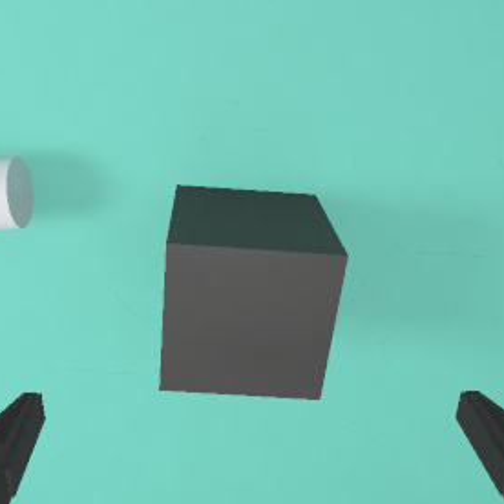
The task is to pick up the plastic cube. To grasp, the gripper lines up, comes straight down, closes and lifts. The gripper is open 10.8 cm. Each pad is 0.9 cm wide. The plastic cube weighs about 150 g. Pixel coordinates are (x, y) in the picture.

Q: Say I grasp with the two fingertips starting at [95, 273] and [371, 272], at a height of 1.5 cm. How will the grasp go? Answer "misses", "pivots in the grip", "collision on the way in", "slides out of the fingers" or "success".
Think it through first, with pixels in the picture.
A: Way in: clear.
The fingers overlap it by 4.0 cm from their tips.
Width at the pads: 5.6 cm
Once gripped, the pads press on it about 5° from head-on.
Weight: about 150 g
Center of mass: [243, 284], 0.2 cm horizontally from the middle of where it's gripped
The pads can hold that.
Answer: success
